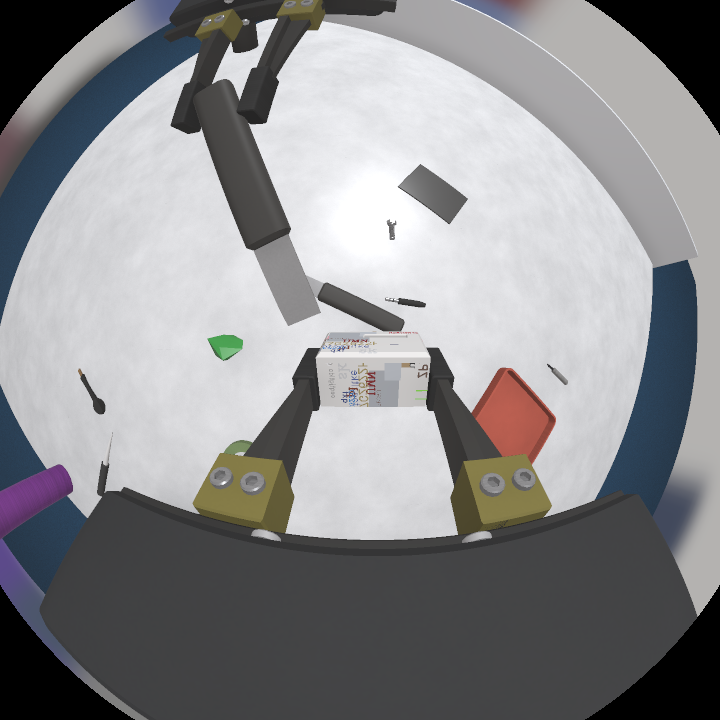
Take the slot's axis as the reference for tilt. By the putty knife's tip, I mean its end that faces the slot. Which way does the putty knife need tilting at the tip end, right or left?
Left

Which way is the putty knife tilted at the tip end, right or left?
Right

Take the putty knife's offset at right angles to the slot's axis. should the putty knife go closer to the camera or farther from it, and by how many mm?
closer to the camera, 5.7 mm

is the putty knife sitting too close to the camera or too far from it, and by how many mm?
too far from the camera, 5.7 mm

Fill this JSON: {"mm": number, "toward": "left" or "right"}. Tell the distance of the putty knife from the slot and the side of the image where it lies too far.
{"mm": 32.9, "toward": "left"}

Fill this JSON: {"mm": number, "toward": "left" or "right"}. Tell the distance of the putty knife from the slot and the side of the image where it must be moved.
{"mm": 32.9, "toward": "right"}

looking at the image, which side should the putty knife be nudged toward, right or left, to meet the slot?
right
